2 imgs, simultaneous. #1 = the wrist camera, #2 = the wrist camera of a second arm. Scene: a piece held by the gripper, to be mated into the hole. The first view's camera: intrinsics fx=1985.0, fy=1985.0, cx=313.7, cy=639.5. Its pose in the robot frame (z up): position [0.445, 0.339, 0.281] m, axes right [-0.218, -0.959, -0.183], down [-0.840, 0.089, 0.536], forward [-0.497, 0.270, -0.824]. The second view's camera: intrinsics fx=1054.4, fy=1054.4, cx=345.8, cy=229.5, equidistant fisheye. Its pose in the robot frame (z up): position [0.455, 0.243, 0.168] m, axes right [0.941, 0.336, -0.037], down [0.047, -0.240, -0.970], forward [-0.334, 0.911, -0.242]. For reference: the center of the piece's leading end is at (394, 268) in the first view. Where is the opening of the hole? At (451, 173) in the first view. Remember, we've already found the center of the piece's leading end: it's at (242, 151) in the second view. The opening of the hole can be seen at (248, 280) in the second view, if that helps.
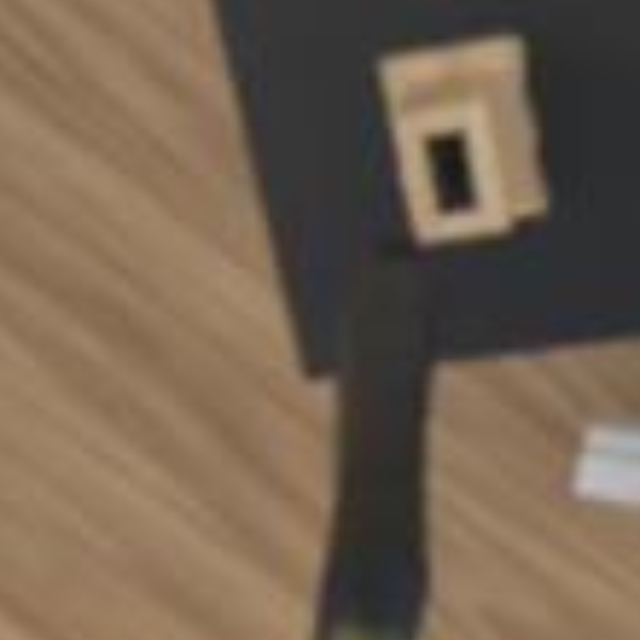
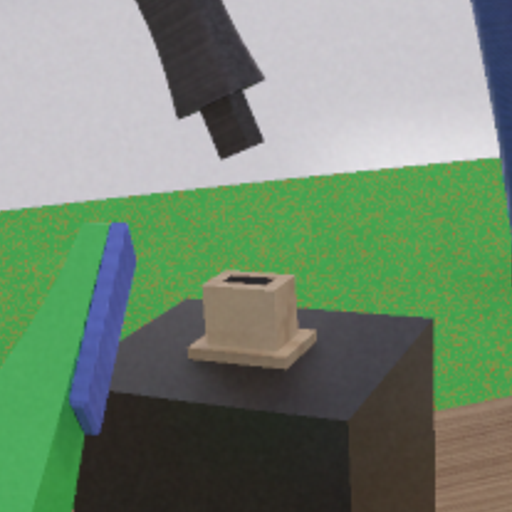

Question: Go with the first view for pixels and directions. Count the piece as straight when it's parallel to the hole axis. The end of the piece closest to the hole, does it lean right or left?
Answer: It leans left.
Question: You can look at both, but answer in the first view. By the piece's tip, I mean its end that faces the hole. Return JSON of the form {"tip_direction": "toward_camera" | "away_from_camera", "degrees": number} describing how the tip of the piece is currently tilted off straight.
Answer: {"tip_direction": "toward_camera", "degrees": 19}
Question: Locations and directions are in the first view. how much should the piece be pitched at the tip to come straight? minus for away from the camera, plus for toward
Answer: -19°
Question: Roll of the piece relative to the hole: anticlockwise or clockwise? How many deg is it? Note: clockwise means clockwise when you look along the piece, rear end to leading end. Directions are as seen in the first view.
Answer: clockwise, 21°
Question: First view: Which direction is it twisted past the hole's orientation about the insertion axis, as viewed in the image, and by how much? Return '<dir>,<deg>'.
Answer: clockwise,21
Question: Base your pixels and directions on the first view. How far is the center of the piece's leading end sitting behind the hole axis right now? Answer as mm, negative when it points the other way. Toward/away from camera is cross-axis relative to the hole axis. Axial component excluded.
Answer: 2
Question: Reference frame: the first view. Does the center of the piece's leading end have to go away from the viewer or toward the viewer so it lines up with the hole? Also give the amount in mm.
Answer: toward, 2 mm
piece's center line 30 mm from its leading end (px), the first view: (369, 592)
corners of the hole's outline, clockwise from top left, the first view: (421, 135), (464, 128), (479, 210), (437, 216)
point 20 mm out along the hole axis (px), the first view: (416, 268)
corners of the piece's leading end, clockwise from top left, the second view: (220, 160), (235, 154), (265, 141), (249, 148)
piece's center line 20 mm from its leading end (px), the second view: (185, 16)
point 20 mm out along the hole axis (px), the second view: (240, 135)
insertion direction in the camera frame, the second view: [0.04, 0.97, 0.24]
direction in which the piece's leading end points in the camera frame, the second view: [0.39, 0.91, 0.11]
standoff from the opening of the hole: 17 mm
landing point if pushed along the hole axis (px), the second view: (250, 275)
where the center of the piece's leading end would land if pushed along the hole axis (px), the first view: (427, 186)
